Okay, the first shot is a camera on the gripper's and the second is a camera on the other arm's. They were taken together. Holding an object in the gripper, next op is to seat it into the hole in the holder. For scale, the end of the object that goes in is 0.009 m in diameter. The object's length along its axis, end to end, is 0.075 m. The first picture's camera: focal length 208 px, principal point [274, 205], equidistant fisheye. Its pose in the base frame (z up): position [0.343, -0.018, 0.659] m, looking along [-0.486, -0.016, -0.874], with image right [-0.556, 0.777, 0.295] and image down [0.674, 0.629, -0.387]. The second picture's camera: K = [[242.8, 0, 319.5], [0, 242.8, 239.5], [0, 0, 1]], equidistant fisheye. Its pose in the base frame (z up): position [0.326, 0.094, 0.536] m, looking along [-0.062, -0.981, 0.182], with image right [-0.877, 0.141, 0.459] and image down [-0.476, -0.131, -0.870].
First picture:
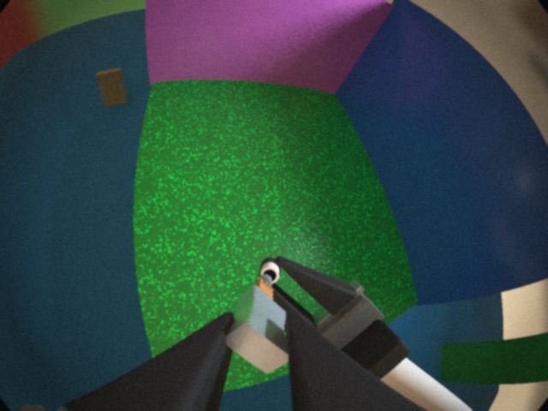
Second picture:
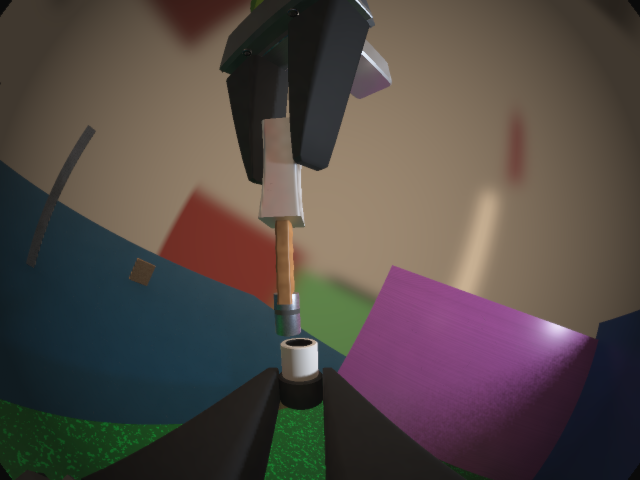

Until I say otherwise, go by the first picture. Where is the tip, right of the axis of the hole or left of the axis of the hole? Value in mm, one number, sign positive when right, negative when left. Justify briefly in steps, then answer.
Tip at [265, 279], hole at [269, 275]
Gap along the axis ≈ 3.5 mm
Pushed straight in, it lands at [265, 278]
Its miss has a component of 4.0 px left
Scale that way ≈ 1.41 px/mm
Offset = 4.0 / 1.41 = 2.8 mm
Answer: -2.8
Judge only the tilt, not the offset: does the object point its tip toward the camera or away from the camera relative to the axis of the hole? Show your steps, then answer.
Tip at [265, 279]
50 mm back along its center line: [261, 317]
If it were straight, that would be at [259, 314]
The difference has a component of 2.9 px away from the camera
At about 1.76 px/mm, that's 2.9 / 1.76 = 1.6 mm
Its tail end leans asin(1.6 / 50) = 2° that way, so its tip points toward the camera
Answer: toward
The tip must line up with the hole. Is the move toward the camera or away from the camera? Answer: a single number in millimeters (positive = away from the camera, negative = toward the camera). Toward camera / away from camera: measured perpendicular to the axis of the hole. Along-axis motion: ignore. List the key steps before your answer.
The first picture: tip at [265, 279], hole at [269, 275]
The second picture: tip at [288, 332], hole at [298, 342]
Let g be the gap along the axis, d the offset away from the first picture's camera, and s the offset to the right in the first picture
s ≈ -2.8 mm
In the first picture it looks 3.4 mm out along the axis: 0.32 g + 0.95 d + 0.03 s = 3.4
In the second picture it looks 3.6 mm out along the axis: 0.96 g - 0.16 d - 0.24 s = 3.6
Solving: g = 3.5 mm, d = 2.5 mm
Answer: -2.5
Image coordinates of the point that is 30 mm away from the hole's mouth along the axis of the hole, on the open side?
[267, 292]
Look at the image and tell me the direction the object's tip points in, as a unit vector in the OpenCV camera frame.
[0.00, -0.02, 1.00]
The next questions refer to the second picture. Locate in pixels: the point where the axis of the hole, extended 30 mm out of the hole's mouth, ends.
[296, 258]
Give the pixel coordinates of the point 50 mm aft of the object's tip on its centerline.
[283, 193]
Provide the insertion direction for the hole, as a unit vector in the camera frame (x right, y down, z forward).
[0.02, 0.99, -0.13]
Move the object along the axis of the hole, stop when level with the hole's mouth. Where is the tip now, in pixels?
[288, 342]
